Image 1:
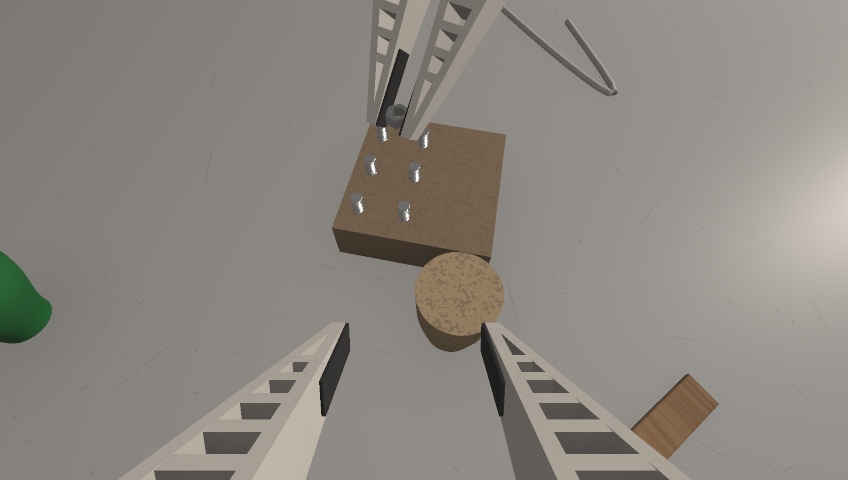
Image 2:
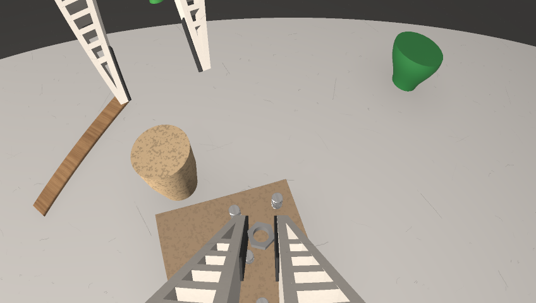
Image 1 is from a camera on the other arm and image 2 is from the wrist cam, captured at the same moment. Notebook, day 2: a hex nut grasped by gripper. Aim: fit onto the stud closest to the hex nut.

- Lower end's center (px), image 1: (398, 121)
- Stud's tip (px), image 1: (414, 165)
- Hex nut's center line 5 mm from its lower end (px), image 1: (397, 112)
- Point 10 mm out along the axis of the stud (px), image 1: (414, 152)
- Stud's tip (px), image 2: (247, 255)
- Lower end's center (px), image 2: (261, 237)
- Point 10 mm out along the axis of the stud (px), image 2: (246, 251)
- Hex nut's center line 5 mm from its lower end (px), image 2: (261, 234)
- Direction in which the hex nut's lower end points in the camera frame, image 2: [-0.03, 0.50, 0.87]
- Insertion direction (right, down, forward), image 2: [0.00, 0.50, 0.87]
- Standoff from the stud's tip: 28 mm
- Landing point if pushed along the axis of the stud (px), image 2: (262, 250)
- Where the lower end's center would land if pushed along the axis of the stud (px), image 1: (399, 163)
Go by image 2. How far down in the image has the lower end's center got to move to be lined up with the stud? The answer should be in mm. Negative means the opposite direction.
2
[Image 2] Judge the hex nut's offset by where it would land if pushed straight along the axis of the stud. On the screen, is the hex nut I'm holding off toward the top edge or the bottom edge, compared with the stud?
top
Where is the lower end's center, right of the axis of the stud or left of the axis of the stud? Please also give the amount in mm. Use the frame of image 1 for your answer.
Left, 7 mm
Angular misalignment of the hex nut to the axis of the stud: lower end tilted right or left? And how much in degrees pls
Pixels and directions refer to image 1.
Right, 2°
